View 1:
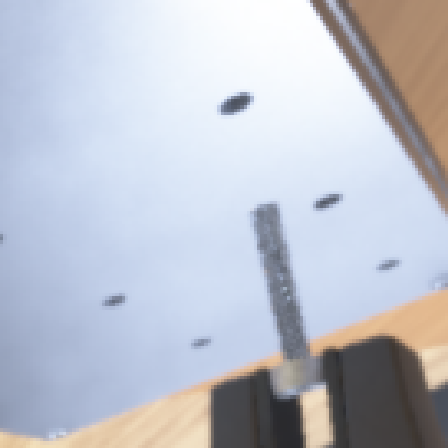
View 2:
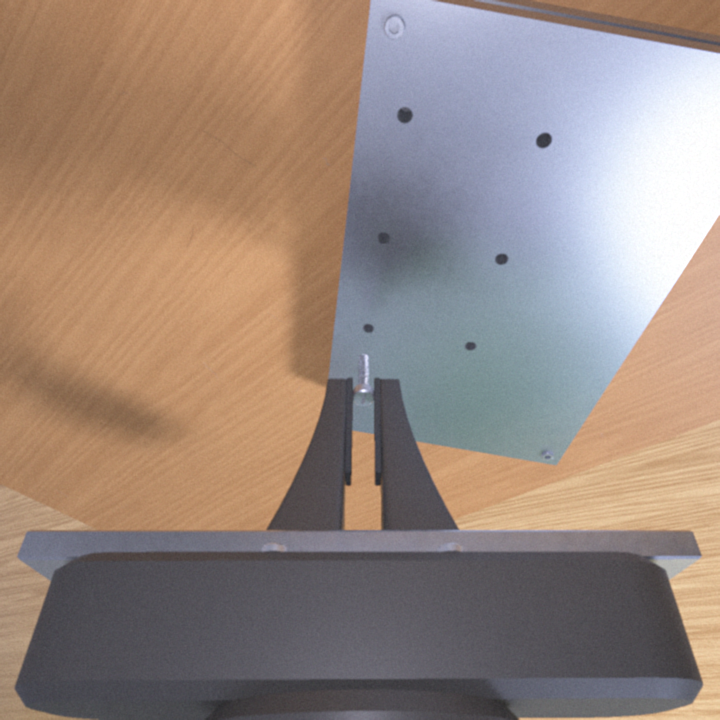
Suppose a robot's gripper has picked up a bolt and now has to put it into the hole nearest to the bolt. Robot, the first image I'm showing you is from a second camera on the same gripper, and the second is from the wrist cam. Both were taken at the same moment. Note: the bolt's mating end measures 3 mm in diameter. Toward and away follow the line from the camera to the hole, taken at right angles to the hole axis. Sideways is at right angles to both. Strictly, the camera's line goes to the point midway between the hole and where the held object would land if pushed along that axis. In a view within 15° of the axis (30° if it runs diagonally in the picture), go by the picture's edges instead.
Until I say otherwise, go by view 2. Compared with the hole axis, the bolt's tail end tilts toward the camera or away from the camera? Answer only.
toward

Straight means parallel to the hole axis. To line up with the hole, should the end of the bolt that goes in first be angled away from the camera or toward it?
toward

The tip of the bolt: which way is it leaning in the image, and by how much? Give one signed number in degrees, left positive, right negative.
6°

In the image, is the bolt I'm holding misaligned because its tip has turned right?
No

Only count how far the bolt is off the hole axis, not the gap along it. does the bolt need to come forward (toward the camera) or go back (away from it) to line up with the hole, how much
forward, 1 mm
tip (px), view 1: (263, 208)
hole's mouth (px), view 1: (235, 104)
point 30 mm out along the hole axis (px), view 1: (317, 374)
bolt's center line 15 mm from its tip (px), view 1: (296, 354)
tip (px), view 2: (363, 357)
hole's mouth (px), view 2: (368, 328)
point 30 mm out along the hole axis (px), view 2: (355, 399)
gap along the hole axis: 12 mm
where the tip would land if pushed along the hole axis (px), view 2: (368, 330)
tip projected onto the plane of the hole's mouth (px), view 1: (231, 101)

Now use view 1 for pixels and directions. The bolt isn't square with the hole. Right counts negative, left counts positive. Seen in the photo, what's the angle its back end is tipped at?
4°

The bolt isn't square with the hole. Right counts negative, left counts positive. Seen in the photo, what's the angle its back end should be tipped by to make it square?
-4°

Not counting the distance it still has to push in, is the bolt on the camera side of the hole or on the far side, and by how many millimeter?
On the camera side, 1 mm.

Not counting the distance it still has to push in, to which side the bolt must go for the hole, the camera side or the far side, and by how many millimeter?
To the far side, 1 mm.
